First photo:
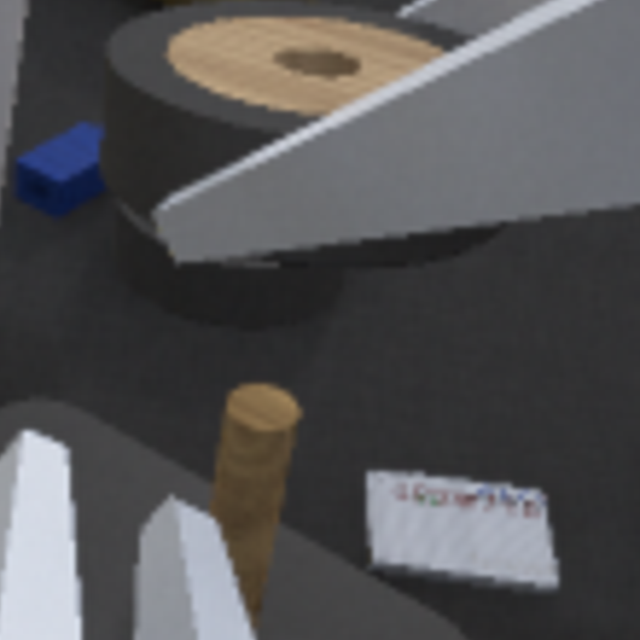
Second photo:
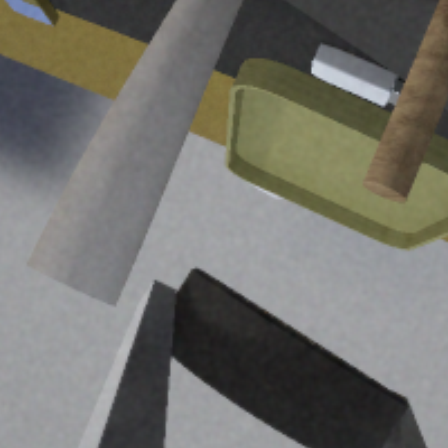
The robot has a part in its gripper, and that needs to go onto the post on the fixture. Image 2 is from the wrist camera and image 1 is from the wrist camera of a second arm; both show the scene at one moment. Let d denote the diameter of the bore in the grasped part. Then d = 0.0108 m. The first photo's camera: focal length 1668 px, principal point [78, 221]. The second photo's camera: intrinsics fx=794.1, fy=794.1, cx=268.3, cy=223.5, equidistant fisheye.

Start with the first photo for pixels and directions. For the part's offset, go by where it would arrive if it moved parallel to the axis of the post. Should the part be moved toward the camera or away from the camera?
toward the camera
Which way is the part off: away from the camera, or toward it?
away
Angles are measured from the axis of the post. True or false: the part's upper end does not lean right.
true
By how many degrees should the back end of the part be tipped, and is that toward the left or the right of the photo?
3°, toward the right.
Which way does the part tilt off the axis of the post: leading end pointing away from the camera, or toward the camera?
Toward
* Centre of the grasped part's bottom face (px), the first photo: [303, 181]
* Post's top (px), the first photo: [263, 407]
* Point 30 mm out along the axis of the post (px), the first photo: [296, 222]
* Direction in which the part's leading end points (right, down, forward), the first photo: [-0.06, 0.91, 0.41]
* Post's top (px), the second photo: [384, 192]
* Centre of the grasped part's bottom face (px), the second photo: [302, 334]
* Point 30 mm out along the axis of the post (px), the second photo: [326, 324]
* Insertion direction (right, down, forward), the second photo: [0.41, -0.90, 0.14]
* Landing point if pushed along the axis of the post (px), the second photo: [367, 184]
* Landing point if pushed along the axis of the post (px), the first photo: [265, 390]
